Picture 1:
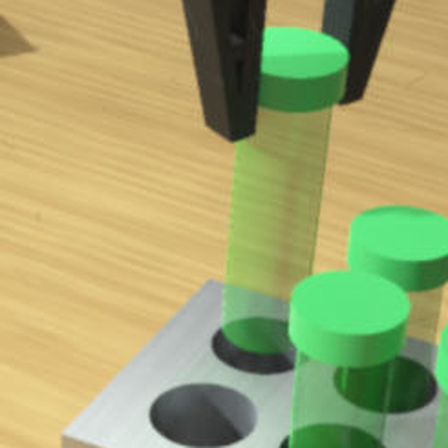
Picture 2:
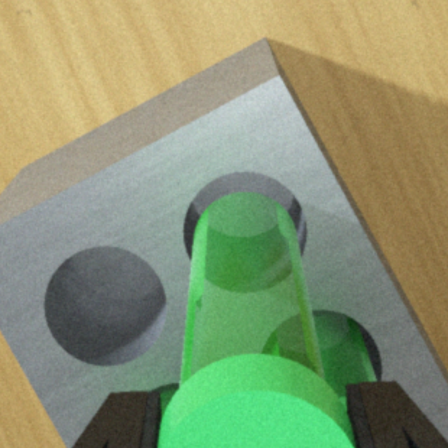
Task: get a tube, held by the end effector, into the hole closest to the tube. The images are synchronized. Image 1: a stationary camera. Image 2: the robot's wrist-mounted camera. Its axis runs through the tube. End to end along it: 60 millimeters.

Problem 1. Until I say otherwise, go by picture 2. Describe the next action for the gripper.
Tilt the tube's back end 3° closer to the camera, pivoting on its tip. Then guide it straight in.
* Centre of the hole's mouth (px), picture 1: [262, 345]
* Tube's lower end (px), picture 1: [263, 331]
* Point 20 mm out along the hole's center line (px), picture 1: [267, 259]
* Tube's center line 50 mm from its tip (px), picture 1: [285, 105]
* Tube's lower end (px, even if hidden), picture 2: [245, 239]
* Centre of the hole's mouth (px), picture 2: [245, 232]
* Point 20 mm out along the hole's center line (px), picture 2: [247, 280]
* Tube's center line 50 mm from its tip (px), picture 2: [254, 424]
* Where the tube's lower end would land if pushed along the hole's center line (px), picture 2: [245, 232]
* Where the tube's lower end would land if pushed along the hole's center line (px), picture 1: [262, 345]
